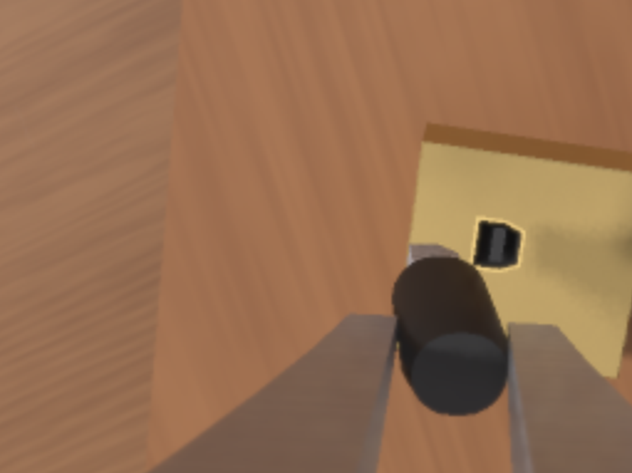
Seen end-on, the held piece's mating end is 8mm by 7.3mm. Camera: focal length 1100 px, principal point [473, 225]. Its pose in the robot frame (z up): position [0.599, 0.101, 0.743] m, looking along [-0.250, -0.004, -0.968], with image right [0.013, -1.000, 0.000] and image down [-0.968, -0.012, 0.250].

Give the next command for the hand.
Swing the held piece's tail end 6.7 degrees to the left, pivoting on its tip. Turn it 5.0 degrees clockwise, as seen from its tail end. Move the held piece 11 mm to the right and 7 mm toward the bottom of the picture. Then slide it straight in.

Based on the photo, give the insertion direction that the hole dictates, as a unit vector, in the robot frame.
[0.00, 0.00, -1.00]

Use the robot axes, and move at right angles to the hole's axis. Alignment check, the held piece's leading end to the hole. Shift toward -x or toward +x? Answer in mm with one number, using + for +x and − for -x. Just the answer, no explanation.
-7

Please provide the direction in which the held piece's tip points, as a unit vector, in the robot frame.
[0.02, 0.12, -0.99]
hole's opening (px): [497, 245]
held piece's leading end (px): [432, 269]
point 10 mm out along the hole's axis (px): [499, 261]
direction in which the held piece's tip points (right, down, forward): [-0.12, -0.27, 0.96]
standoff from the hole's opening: 38 mm
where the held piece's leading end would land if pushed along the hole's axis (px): [439, 209]
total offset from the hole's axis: 13 mm
